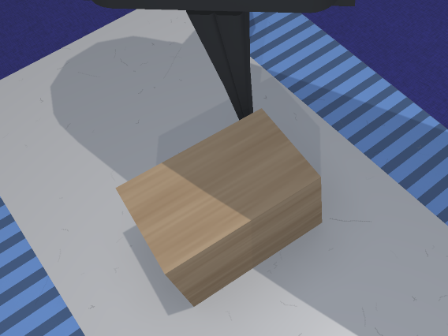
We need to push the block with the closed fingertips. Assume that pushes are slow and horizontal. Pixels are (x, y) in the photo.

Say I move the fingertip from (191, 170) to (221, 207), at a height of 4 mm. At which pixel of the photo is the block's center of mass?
(228, 206)

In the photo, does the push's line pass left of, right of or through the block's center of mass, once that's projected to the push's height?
Through it

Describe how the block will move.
It slides along with almost no turn.
